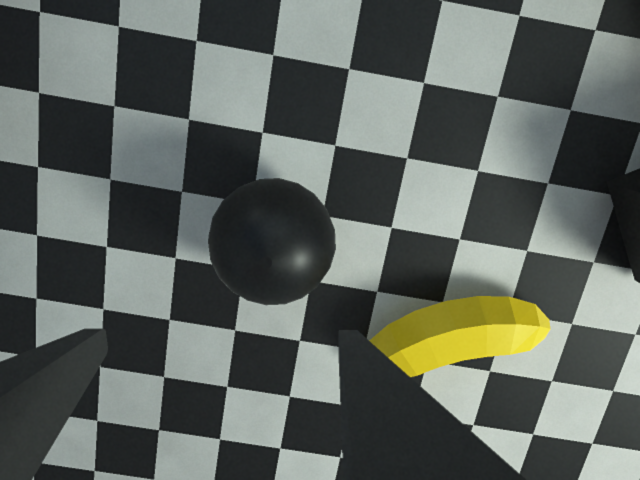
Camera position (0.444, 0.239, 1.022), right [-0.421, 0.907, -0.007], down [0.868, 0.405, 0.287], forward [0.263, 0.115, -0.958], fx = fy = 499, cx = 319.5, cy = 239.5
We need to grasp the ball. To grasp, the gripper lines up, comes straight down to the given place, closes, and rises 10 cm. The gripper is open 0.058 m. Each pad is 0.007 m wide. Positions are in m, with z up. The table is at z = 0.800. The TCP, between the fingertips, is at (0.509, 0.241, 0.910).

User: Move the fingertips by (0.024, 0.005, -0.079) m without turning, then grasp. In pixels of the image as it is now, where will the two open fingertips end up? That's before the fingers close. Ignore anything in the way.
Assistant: (179, 301) and (318, 302)

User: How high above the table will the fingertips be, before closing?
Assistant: 0.031 m

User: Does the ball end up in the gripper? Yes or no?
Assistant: No

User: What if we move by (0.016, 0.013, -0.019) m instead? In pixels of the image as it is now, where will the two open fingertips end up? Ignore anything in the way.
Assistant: (158, 369) and (352, 370)

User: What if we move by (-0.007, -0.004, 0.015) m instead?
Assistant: (70, 338) and (338, 340)
